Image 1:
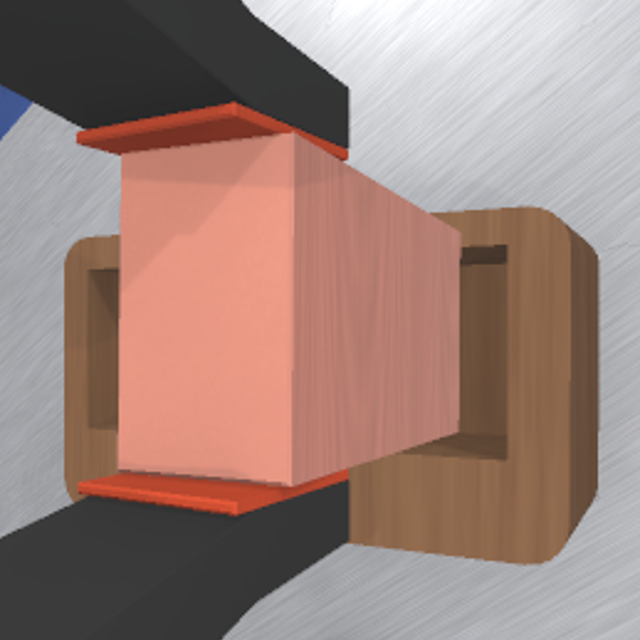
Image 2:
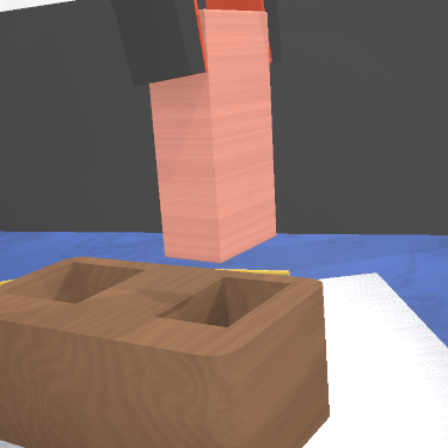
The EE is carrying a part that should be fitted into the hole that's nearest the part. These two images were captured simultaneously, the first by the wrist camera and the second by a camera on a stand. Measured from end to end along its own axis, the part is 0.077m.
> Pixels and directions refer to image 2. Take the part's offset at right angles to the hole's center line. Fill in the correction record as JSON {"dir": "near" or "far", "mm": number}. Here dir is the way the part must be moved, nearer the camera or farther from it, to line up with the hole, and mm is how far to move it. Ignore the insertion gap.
{"dir": "near", "mm": 4.5}
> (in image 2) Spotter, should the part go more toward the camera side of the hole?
Yes
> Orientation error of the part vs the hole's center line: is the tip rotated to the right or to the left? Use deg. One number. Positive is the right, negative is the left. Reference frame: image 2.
-2.0
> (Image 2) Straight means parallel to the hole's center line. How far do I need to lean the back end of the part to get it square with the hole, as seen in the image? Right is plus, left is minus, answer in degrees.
-2.0°
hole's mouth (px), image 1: [437, 352]
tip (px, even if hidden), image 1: [402, 332]
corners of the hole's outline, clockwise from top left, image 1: [373, 251], [508, 244], [507, 460], [372, 451]
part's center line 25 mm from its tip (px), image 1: [358, 327]
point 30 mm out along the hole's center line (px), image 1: [391, 355]
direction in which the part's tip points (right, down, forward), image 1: [0.44, 0.01, 0.90]
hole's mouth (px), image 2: [225, 299]
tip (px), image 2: [222, 246]
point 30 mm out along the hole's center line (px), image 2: [217, 217]
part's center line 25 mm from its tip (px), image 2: [218, 175]
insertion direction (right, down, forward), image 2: [0.10, 0.94, 0.31]
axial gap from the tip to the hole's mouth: 18.2 mm
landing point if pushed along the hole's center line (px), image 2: [227, 295]
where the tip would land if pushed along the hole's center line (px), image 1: [429, 332]
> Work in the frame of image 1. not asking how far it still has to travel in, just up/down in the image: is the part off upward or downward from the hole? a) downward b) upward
b
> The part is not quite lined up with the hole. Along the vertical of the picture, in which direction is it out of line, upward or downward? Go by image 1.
Upward
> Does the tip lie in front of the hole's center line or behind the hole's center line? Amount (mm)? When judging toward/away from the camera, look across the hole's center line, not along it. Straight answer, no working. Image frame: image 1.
1.7 mm behind
